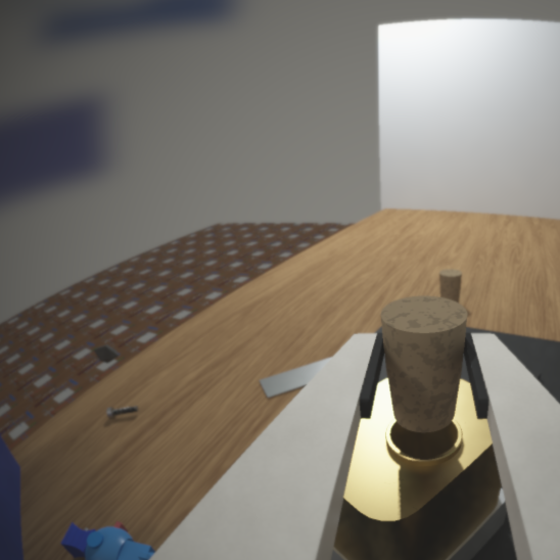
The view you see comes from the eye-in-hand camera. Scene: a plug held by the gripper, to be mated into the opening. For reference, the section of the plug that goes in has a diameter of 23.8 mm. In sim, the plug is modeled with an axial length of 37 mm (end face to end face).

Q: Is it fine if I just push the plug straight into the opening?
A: Yes. It's lined up and straight, so guide it straight in.
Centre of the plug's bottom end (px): (424, 411)
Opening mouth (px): (424, 432)
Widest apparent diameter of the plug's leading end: 62 px
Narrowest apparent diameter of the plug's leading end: 39 px
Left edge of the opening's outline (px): (389, 432)
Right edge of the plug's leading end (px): (454, 411)
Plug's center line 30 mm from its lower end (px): (424, 334)
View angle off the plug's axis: 50°
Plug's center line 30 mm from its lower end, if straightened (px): (424, 334)
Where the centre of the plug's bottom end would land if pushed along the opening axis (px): (424, 432)
